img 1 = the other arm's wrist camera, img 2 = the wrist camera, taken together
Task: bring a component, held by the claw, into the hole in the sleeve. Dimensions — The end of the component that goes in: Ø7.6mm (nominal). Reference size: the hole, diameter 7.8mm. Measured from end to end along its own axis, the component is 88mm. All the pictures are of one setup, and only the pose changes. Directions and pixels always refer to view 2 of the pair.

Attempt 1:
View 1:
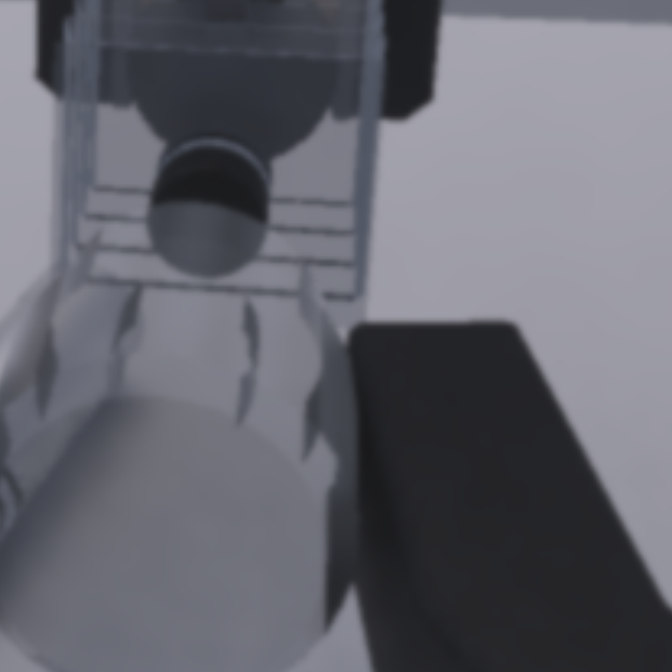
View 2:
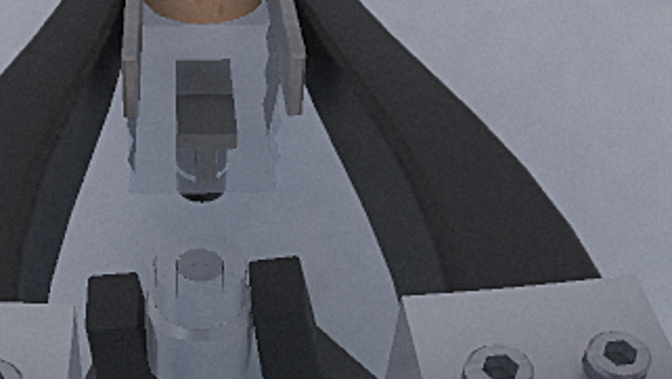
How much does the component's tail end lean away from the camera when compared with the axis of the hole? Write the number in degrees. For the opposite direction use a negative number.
0.2

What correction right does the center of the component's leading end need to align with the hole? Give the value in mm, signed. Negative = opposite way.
0.0
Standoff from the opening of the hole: 16.1 mm

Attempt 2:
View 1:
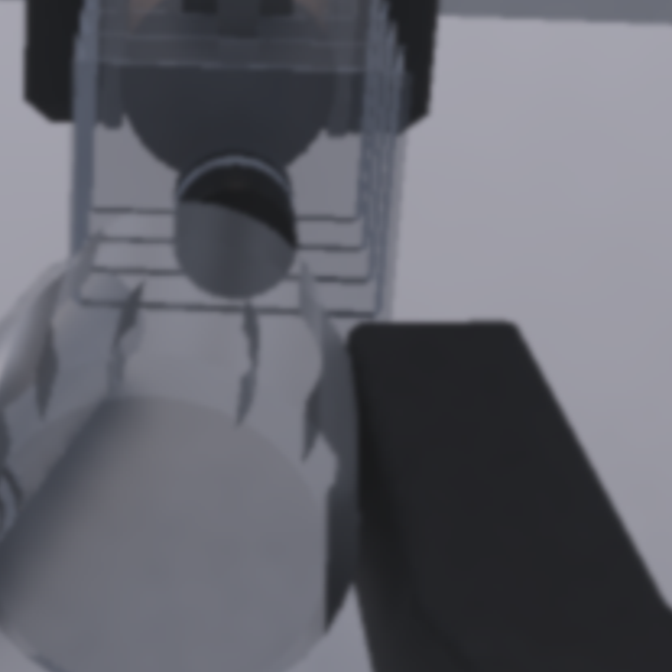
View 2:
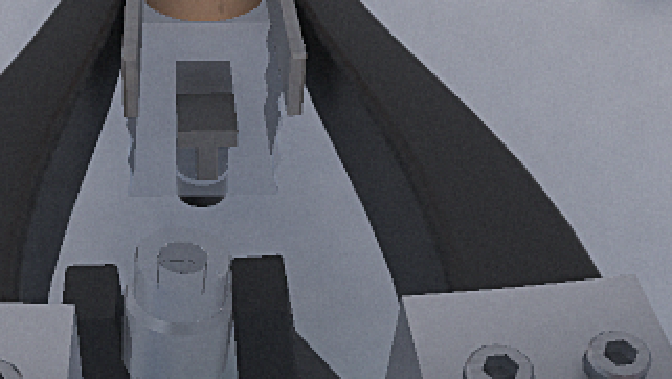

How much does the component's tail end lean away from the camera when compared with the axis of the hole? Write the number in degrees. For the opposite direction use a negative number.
0.4

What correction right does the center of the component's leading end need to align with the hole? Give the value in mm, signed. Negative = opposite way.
-1.9
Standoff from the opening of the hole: 13.1 mm
